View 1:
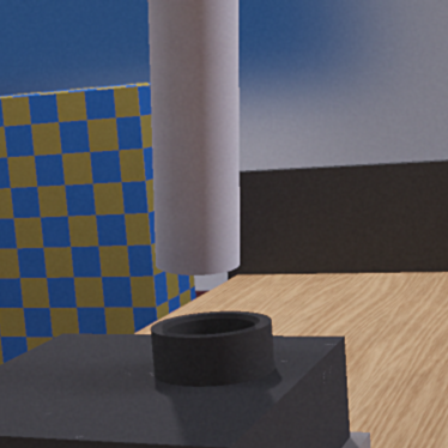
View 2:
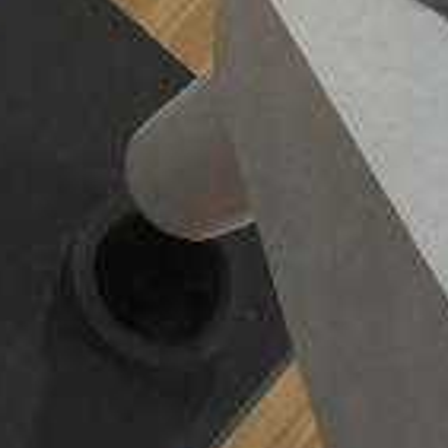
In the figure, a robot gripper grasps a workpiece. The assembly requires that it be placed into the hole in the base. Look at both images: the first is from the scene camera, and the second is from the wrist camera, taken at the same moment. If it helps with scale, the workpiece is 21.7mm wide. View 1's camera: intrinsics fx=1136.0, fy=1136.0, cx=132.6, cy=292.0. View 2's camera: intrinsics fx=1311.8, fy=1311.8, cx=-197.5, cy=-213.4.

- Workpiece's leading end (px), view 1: (197, 263)
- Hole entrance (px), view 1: (210, 323)
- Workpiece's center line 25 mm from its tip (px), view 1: (195, 168)
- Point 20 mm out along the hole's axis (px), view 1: (204, 244)
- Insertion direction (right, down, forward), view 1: [0.09, 0.98, 0.17]
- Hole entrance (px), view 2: (159, 273)
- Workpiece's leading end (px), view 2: (189, 172)
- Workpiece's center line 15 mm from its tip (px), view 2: (212, 159)
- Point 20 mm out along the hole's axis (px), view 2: (184, 246)
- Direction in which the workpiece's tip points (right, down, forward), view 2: [0.03, 0.41, 0.91]
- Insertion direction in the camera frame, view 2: [0.03, 0.53, 0.85]
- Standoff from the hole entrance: 13.1 mm
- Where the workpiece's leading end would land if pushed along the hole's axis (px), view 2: (173, 193)
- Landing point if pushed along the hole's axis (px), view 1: (201, 312)
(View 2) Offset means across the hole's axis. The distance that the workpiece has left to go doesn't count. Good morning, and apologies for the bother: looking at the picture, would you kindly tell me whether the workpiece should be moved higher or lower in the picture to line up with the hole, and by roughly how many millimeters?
Lower, by 13.8 mm
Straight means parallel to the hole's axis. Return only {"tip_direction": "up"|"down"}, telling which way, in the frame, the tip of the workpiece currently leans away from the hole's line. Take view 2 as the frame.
{"tip_direction": "up"}
